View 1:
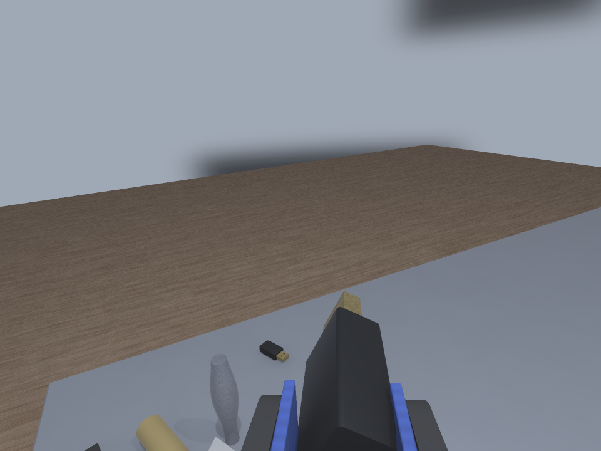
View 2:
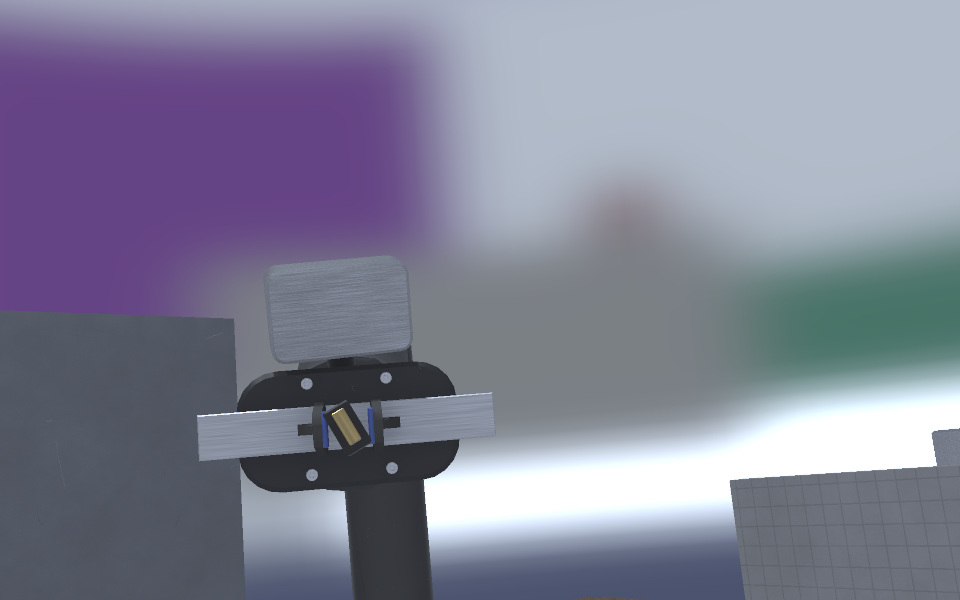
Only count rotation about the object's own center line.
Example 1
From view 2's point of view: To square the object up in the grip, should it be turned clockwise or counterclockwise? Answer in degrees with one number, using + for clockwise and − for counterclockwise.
27.1

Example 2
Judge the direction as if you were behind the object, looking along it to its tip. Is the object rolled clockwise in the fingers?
yes

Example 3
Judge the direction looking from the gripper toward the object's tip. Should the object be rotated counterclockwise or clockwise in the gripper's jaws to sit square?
counterclockwise
